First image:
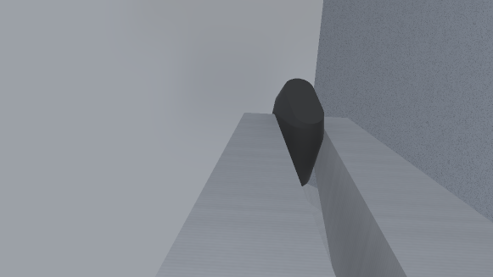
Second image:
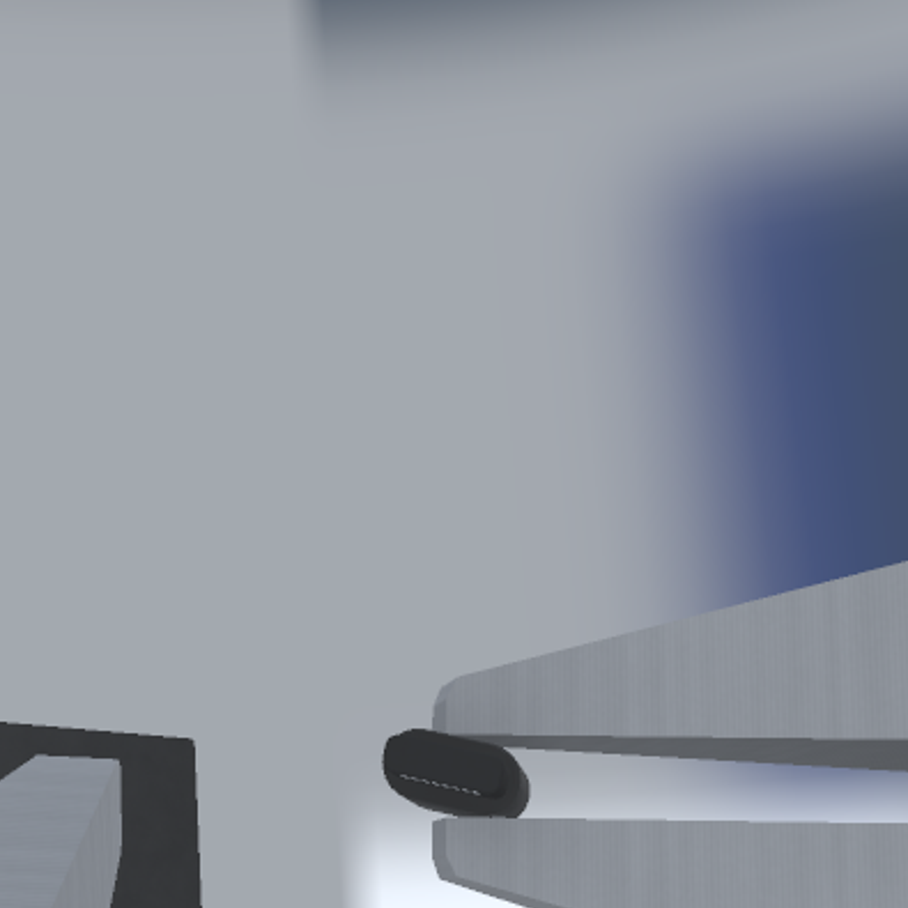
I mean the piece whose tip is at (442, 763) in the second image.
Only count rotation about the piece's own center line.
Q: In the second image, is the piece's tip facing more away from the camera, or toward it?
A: toward
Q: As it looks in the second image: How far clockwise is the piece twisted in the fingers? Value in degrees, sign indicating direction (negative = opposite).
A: +13
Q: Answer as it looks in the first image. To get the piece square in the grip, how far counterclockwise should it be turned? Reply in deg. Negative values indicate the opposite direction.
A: -13
